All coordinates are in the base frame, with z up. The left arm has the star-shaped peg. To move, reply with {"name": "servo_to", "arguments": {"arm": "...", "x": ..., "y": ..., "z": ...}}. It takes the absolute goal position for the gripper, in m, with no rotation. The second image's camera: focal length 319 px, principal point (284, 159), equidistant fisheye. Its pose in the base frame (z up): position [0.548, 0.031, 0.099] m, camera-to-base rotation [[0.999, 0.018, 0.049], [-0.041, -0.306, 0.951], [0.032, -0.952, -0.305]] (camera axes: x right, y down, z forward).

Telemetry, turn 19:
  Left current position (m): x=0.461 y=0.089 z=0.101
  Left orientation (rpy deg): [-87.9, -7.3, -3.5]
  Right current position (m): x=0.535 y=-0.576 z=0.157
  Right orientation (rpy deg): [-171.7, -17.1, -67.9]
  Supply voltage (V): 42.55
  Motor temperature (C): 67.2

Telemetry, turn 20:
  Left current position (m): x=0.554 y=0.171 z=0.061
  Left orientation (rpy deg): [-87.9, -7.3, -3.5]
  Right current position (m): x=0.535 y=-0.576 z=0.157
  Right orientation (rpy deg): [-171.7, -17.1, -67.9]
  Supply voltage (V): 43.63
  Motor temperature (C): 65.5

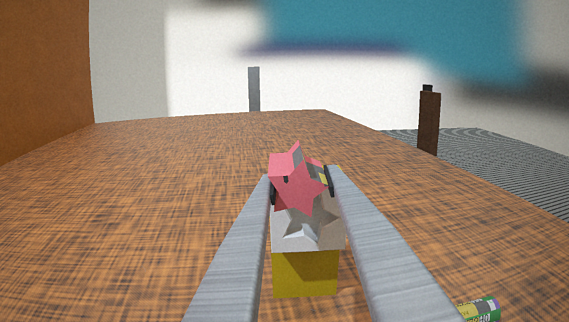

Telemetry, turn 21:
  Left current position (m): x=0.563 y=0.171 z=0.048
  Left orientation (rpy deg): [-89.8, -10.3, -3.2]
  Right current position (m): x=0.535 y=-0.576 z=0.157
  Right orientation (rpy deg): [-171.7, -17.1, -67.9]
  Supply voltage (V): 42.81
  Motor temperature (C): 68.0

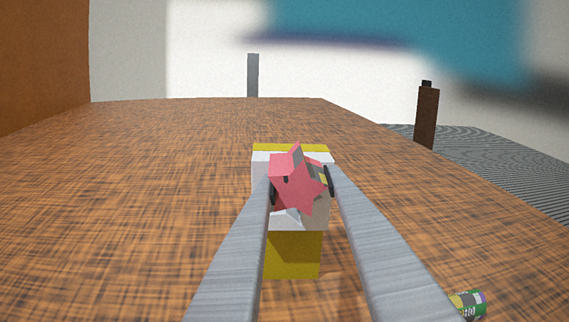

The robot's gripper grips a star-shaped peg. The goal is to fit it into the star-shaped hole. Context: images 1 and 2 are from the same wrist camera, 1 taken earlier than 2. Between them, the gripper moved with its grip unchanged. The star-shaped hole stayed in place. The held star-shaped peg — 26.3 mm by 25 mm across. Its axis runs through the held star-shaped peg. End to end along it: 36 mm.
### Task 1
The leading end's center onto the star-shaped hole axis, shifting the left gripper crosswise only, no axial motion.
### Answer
{"name": "servo_to", "arguments": {"arm": "left", "x": 0.563, "y": 0.171, "z": 0.029}}

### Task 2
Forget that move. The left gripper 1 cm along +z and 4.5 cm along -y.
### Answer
{"name": "servo_to", "arguments": {"arm": "left", "x": 0.563, "y": 0.126, "z": 0.058}}

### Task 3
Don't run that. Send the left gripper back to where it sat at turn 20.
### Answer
{"name": "servo_to", "arguments": {"arm": "left", "x": 0.554, "y": 0.171, "z": 0.061}}
